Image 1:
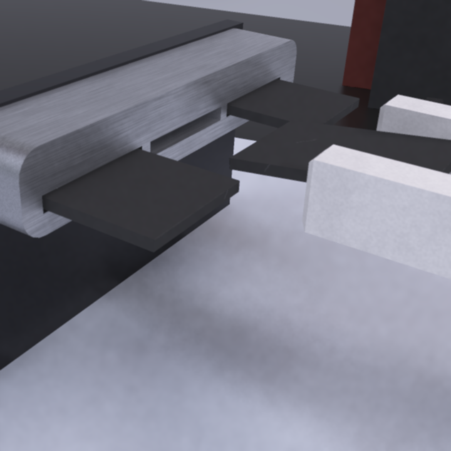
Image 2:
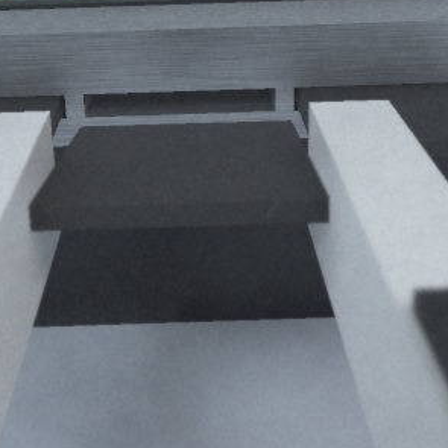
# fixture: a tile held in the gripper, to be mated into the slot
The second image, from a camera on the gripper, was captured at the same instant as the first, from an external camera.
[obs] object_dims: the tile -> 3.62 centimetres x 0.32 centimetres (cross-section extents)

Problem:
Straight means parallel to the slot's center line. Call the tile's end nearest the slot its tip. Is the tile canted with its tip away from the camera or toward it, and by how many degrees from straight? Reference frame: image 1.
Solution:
Tip away from the camera, 4°
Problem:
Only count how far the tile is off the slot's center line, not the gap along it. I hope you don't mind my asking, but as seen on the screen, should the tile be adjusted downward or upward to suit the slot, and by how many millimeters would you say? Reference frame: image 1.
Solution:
Downward, 2 mm
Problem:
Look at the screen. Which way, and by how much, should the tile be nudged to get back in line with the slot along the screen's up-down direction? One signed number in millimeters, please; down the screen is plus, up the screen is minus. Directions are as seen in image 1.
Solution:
+2 mm
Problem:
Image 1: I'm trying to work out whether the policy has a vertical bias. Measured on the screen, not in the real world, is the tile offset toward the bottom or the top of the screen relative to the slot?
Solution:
Top
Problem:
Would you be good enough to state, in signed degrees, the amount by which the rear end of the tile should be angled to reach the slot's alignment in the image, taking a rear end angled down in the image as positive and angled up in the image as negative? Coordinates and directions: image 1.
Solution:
+7°
